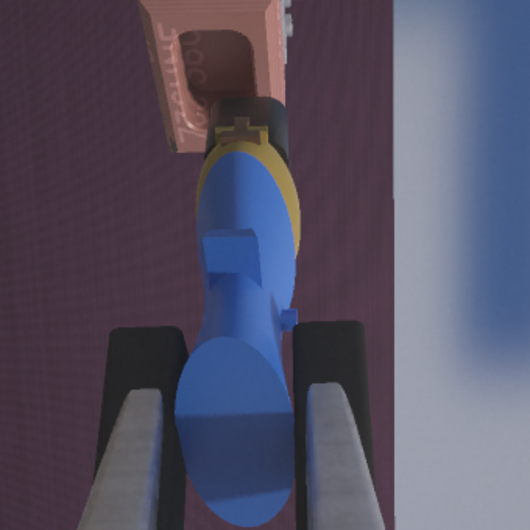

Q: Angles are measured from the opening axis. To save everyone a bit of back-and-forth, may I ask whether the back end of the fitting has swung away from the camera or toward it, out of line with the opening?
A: Toward

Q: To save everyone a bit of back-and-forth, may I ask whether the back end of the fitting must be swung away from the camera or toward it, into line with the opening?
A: Away

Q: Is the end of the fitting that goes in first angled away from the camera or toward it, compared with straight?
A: away

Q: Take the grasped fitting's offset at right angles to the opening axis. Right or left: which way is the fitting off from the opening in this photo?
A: It's off to the right.

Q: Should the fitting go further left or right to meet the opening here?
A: left

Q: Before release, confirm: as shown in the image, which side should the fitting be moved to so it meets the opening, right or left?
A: Left
